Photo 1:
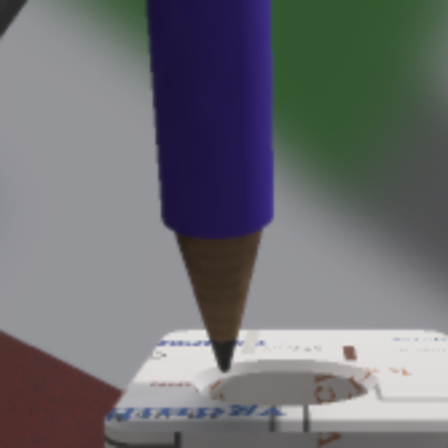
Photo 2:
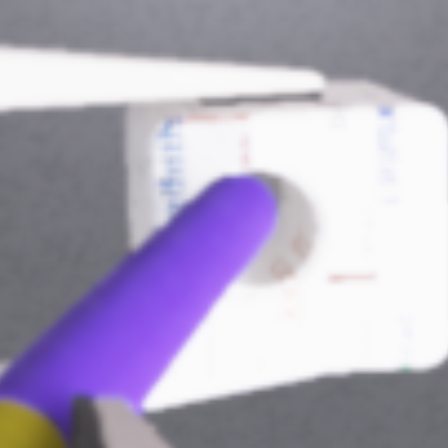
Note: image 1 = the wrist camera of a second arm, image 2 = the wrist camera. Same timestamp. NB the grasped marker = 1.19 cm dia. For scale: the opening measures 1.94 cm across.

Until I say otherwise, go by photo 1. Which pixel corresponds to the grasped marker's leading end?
(224, 369)
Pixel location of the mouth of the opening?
(284, 380)
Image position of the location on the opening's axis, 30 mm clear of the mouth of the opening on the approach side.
(283, 117)
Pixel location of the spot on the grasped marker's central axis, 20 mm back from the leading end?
(217, 209)
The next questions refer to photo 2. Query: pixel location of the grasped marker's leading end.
(255, 189)
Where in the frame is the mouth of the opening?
(258, 231)
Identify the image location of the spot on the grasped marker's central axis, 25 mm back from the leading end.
(228, 220)
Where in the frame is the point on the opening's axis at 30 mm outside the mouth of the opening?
(295, 272)
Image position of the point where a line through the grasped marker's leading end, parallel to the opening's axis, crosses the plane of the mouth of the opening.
(254, 187)
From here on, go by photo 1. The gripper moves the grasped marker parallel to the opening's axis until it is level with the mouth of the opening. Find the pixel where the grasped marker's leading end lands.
(224, 381)
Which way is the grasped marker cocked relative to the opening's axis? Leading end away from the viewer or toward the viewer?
Away
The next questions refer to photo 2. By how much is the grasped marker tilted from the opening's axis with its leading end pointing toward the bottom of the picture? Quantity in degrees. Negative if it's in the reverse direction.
-1
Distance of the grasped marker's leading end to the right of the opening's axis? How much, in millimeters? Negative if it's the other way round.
-1
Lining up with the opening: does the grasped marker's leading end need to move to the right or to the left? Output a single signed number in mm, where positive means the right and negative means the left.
1
